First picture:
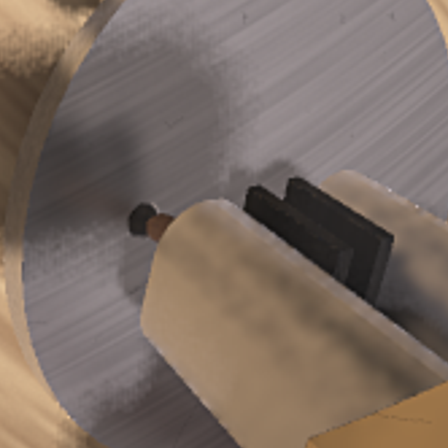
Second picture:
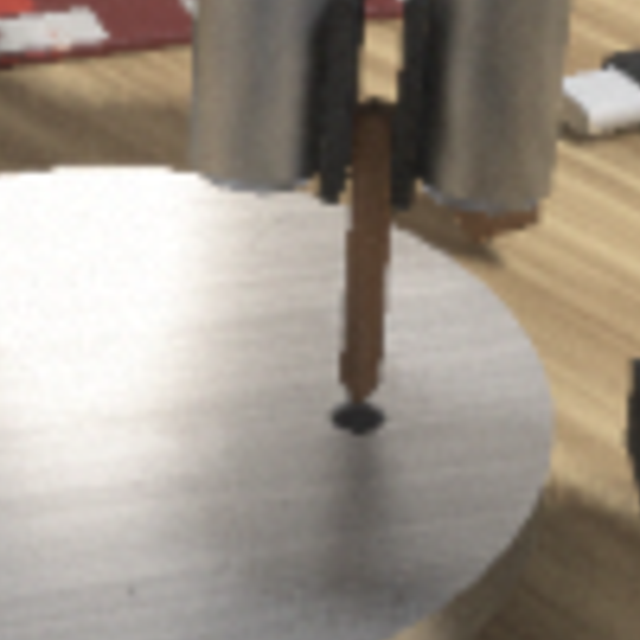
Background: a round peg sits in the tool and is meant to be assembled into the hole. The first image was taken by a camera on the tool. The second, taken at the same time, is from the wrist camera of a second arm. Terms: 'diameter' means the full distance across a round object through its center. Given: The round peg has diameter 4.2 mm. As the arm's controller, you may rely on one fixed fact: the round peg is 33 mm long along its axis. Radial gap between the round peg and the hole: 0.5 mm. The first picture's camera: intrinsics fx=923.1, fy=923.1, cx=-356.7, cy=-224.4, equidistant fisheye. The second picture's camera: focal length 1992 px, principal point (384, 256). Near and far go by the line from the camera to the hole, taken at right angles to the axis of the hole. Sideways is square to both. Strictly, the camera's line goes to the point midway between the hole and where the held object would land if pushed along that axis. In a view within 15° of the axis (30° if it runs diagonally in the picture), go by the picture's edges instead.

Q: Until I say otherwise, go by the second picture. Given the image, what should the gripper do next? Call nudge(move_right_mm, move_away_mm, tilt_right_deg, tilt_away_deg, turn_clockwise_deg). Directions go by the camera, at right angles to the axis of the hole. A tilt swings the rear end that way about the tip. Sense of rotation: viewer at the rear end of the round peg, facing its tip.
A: nudge(0.0, 0.0, 0, 0, 0)
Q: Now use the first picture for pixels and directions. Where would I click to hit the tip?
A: (151, 223)
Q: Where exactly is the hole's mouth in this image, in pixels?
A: (143, 220)
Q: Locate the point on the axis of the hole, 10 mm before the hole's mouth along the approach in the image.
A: (178, 234)
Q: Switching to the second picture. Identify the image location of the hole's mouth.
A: (357, 417)
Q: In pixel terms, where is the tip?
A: (358, 399)
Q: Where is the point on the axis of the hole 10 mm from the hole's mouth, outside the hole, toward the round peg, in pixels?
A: (362, 334)
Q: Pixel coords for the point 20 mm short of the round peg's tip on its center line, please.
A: (369, 227)
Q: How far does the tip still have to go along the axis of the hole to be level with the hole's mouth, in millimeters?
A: 2.2 mm
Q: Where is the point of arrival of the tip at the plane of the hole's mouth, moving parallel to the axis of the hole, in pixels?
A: (357, 417)
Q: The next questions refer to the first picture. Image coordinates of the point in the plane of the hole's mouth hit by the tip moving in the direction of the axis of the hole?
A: (143, 220)
